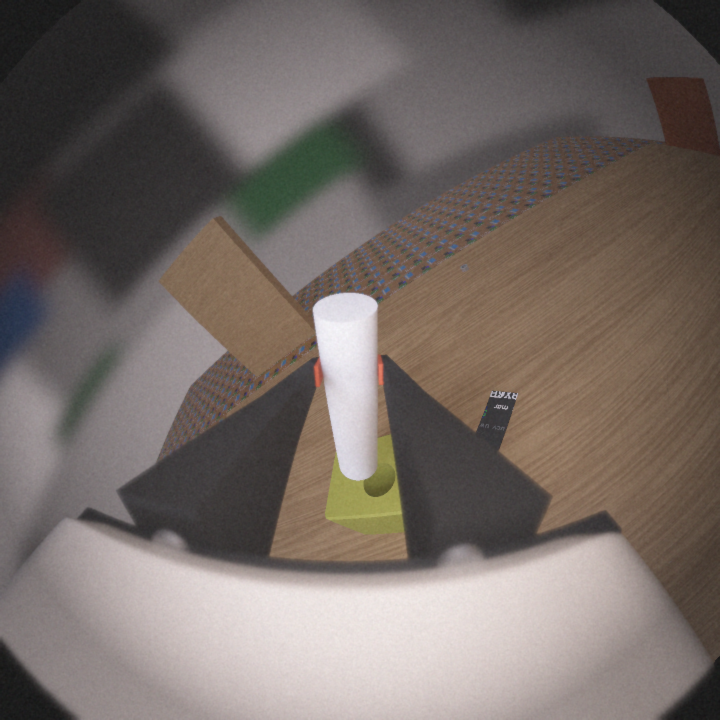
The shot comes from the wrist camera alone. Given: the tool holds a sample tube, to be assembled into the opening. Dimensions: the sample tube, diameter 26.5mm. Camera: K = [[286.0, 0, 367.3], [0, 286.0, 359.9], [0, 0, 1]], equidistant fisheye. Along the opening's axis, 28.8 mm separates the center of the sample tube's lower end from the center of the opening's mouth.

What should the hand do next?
Tilt the sample tube's back end 23° toward the bottom of the picture and 23° away from the viewer, pivoting on its tip. Shift the sample tube 0.11 cm away from the viewer. Then guide it straight in.

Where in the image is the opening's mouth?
(378, 479)

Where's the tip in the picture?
(358, 464)

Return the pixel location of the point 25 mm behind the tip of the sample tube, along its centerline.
(356, 444)

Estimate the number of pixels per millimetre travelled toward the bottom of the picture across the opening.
1.3

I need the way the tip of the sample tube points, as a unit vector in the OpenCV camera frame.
[0.02, 0.79, 0.62]

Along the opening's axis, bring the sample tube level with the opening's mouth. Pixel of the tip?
(380, 479)

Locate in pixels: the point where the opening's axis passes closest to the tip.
(357, 464)

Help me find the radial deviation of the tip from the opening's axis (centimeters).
0.13 cm
